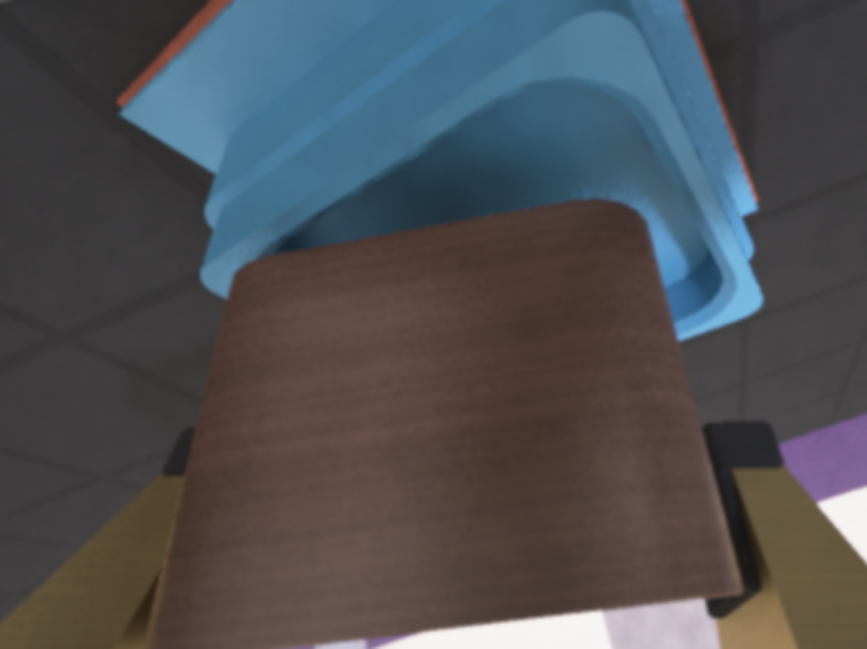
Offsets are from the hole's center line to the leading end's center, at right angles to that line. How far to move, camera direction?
1.9 mm toward the camera.
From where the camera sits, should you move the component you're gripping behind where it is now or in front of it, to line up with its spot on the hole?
In front
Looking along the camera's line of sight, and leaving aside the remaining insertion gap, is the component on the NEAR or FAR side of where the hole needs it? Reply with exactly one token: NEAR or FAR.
FAR
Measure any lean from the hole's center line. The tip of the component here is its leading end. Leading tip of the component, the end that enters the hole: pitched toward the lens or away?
Toward the lens
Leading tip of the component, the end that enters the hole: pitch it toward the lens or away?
Away
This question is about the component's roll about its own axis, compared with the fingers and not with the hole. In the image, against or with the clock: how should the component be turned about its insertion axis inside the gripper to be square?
with the clock
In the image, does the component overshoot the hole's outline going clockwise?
Yes.
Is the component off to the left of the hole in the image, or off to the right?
It's off to the left.
